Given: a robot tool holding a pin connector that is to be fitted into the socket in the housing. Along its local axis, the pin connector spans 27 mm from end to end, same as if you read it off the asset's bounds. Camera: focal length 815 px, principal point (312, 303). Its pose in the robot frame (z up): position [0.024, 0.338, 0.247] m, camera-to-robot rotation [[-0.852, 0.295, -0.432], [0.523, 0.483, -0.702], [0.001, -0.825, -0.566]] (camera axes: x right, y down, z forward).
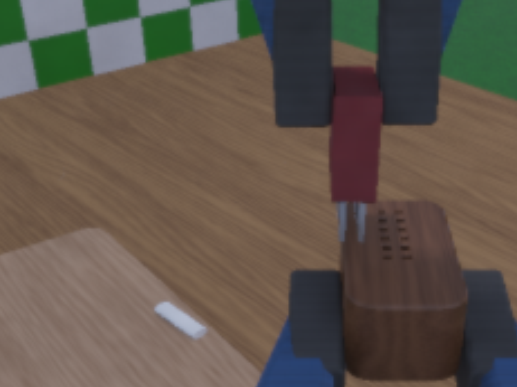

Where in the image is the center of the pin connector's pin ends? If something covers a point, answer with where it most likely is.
(349, 221)

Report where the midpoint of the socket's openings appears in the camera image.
(393, 233)

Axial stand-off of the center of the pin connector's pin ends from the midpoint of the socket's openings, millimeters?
1.0 mm

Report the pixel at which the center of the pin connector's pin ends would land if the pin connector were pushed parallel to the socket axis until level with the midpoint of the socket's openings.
(349, 226)

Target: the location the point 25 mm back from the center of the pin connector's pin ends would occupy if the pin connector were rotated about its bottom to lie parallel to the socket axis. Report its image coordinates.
(353, 96)

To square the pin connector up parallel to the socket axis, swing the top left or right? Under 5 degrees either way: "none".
none

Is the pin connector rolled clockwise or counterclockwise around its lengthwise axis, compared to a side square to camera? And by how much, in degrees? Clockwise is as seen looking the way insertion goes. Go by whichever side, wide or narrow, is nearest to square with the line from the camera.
counterclockwise, 3 degrees

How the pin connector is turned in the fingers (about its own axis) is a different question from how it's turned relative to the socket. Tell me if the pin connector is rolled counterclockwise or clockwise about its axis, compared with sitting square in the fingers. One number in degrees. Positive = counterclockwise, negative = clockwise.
0

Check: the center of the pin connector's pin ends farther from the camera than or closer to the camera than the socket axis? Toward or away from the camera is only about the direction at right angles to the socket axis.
farther

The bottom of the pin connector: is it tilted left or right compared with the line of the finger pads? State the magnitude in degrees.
left, 2 degrees

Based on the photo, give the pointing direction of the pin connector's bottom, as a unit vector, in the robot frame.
[0.06, 0.07, -1.00]

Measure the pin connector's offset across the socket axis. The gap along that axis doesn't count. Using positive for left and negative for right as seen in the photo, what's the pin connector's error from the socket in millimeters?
+8.5 mm

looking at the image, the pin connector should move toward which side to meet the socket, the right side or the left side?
the right side

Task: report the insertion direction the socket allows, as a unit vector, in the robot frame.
[0.00, 0.00, -1.00]

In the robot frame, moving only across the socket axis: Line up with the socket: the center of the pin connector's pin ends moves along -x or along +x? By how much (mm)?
-x, 5.6 mm

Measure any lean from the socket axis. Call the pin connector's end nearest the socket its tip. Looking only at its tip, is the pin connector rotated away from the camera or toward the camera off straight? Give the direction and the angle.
Toward the camera, 5°

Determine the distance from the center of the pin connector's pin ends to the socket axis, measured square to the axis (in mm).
8.8 mm
